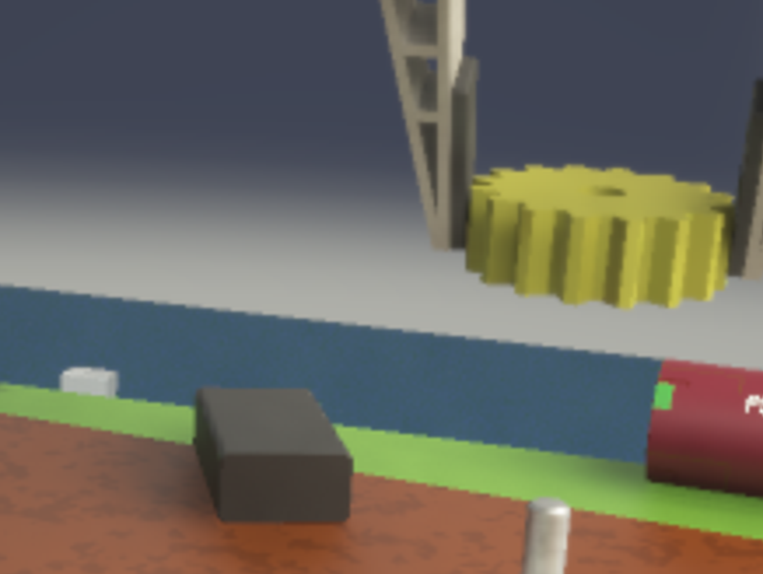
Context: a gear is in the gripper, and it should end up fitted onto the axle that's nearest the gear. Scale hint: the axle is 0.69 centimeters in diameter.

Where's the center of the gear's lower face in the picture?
(593, 273)
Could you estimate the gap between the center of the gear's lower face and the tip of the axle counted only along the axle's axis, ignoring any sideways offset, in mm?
37.0
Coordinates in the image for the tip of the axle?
(549, 502)
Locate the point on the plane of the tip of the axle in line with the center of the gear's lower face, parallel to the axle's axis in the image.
(567, 503)
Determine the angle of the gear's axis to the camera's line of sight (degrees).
76
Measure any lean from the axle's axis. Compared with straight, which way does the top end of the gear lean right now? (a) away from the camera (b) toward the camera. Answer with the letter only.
b
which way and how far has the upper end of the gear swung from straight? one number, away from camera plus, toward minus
-4°
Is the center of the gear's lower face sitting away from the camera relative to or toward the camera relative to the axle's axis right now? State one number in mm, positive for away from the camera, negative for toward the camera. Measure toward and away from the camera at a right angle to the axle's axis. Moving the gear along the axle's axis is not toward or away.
+0.5
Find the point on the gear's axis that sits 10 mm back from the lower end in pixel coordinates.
(600, 207)
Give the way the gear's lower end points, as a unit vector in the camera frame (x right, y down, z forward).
[-0.05, 0.92, 0.38]
